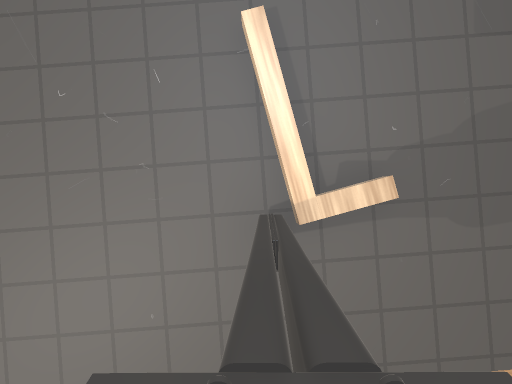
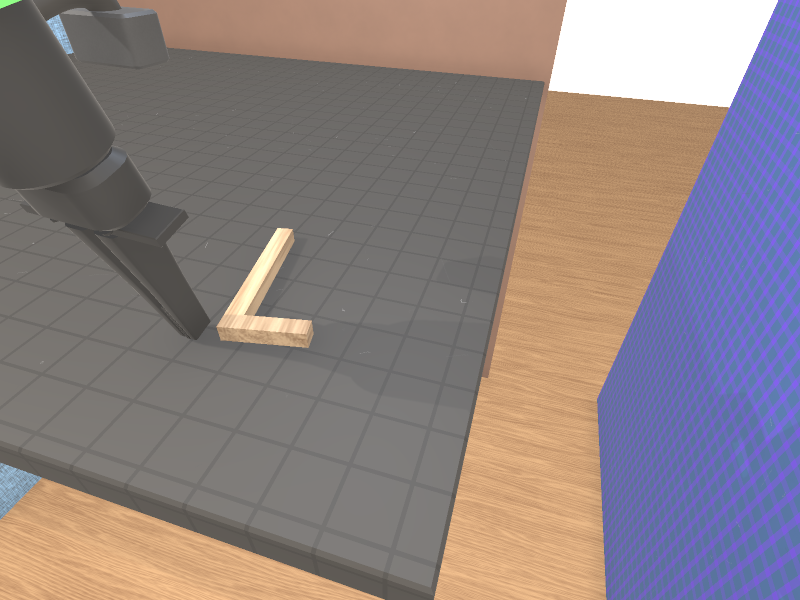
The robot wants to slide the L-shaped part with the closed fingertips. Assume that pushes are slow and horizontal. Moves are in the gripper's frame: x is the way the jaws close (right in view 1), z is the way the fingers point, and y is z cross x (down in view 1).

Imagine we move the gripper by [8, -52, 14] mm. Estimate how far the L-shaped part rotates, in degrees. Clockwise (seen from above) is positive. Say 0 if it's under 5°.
0

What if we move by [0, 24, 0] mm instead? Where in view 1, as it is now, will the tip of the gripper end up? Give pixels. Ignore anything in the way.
[269, 260]

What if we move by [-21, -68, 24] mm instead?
[238, 116]

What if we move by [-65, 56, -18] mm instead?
[166, 321]

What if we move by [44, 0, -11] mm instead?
[345, 234]
